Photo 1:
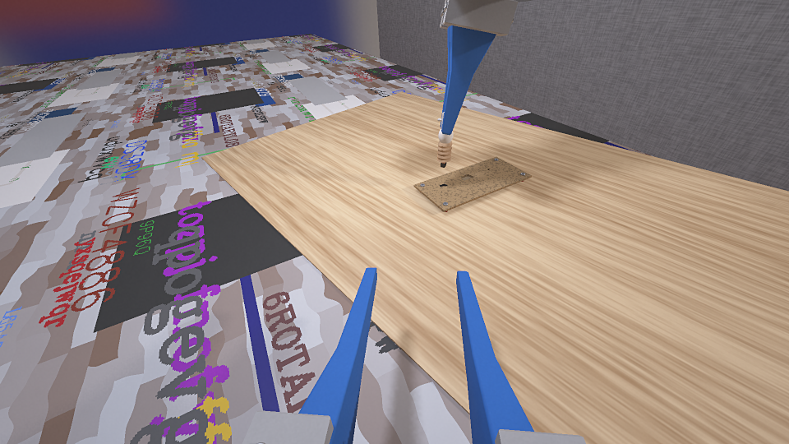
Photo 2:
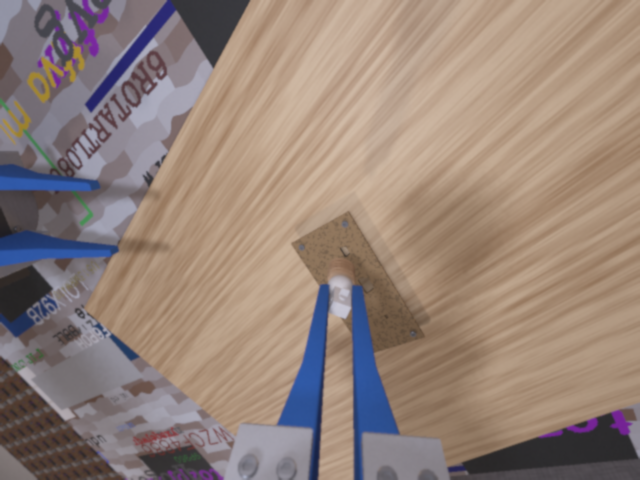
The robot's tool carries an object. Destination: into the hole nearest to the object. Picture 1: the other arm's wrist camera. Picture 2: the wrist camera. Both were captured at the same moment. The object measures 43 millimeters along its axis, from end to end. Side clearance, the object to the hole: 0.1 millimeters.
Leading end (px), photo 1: [443, 166]
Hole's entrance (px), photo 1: [443, 185]
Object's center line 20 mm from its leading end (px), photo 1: [445, 142]
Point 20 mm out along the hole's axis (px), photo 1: [444, 164]
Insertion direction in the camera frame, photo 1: [0.04, 0.77, 0.63]
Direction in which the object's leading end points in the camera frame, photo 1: [0.01, 0.86, 0.51]
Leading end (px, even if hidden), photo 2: [342, 262]
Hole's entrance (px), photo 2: [345, 251]
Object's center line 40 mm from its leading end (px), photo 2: [339, 306]
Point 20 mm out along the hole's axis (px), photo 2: [339, 265]
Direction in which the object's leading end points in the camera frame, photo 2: [0.10, -0.39, 0.91]
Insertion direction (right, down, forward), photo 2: [0.24, -0.36, 0.90]
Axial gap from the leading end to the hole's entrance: 17.9 mm
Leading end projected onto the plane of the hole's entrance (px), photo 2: [347, 249]
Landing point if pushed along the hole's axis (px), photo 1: [441, 184]

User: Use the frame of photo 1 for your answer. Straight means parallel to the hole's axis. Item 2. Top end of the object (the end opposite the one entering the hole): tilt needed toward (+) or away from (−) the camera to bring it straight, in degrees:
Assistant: 9°

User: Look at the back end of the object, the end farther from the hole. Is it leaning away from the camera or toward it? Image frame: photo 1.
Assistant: Away

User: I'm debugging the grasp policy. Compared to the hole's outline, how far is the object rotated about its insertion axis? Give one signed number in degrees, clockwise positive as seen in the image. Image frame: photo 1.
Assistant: -37°

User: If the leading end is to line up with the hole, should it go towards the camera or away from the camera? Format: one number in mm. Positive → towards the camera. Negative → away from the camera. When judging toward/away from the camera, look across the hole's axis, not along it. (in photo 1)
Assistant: +1.1

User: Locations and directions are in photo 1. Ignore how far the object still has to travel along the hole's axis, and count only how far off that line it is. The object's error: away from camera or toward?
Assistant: Away from the camera.
